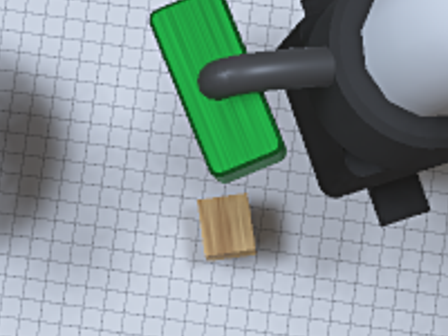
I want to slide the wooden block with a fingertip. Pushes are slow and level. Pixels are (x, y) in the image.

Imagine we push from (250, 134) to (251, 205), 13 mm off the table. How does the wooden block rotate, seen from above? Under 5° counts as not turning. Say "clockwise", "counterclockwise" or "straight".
clockwise

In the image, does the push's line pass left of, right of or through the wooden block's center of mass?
Right of it

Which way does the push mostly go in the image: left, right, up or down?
down
